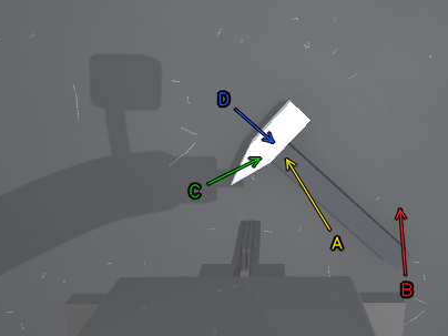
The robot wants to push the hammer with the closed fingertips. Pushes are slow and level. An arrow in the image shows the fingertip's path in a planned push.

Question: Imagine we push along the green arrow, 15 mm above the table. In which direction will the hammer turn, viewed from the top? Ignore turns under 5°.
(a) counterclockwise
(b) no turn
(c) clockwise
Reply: a
